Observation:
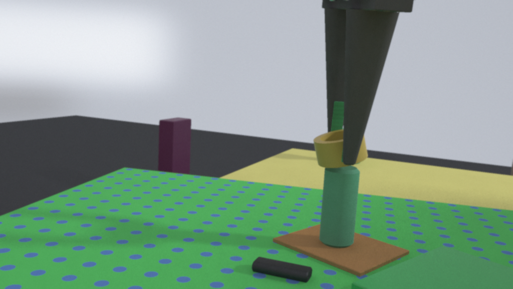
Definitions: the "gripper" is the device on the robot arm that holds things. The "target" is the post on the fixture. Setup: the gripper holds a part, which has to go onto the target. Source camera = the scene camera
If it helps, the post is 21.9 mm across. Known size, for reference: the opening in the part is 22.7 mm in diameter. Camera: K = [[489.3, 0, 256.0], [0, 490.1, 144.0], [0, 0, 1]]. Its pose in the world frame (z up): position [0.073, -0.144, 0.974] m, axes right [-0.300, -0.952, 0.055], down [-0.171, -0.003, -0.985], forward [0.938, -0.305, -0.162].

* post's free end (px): [342, 166]
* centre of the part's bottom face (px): [342, 159]
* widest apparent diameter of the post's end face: 29 px
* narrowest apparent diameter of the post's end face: 6 px
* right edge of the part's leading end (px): [367, 155]
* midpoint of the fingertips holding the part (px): [340, 154]
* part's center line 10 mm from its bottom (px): [339, 144]
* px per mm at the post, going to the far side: 0.3
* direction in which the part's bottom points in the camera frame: [0.21, 0.95, 0.22]
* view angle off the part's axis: 74 deg
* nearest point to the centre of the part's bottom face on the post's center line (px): [343, 160]
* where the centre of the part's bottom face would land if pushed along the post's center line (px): [342, 166]

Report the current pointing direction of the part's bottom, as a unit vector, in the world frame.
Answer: [-0.02, -0.27, -0.96]

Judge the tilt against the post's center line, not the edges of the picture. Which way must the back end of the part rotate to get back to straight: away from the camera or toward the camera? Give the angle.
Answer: Away from the camera, 7°

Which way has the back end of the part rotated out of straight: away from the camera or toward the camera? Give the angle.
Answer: Toward the camera, 7°

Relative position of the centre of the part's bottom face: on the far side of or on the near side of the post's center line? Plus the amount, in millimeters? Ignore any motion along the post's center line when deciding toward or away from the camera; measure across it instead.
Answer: Hard to tell from this view: probably between 5 mm to the near side and 8 mm to the far side. A closer look or another angle would help.

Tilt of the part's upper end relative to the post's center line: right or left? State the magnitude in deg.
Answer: 14 deg left

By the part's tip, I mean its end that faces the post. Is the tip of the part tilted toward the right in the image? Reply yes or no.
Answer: yes

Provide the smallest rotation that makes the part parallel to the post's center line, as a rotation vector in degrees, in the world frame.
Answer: [16, -1, 0]
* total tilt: 16 deg
